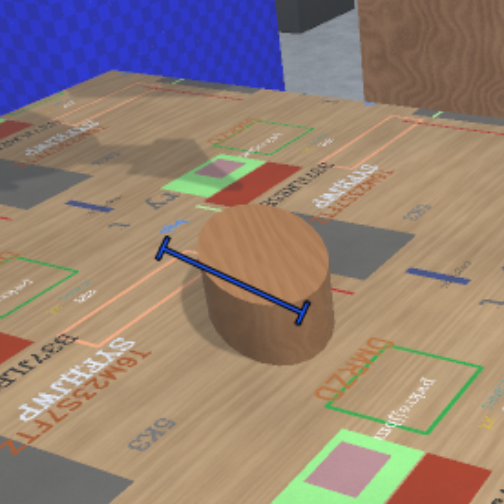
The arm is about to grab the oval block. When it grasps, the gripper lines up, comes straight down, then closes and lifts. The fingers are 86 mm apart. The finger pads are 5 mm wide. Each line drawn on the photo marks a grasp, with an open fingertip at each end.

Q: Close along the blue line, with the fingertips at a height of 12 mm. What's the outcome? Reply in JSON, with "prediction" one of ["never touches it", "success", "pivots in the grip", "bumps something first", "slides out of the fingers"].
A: {"prediction": "bumps something first"}
